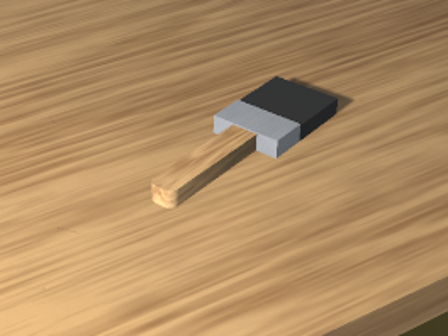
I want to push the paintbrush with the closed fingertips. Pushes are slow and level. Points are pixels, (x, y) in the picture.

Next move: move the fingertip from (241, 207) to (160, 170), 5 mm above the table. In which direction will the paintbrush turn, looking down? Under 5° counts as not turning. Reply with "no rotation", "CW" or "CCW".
CW

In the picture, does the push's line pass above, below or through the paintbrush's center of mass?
Below it

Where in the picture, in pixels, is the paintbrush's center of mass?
(251, 132)
